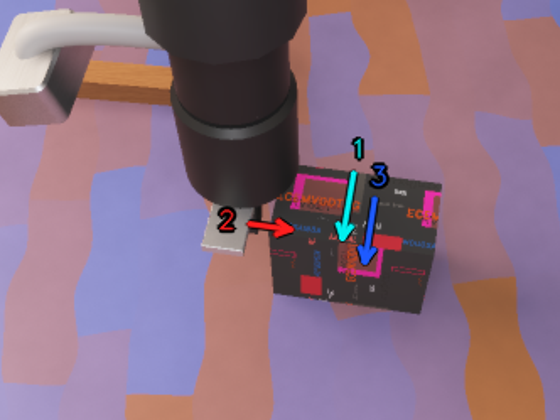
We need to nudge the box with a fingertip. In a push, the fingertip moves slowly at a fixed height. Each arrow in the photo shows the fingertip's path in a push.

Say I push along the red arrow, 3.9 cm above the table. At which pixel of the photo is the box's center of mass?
[354, 241]

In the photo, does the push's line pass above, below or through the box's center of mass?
Through it

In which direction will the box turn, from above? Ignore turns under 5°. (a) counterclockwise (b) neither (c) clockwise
b
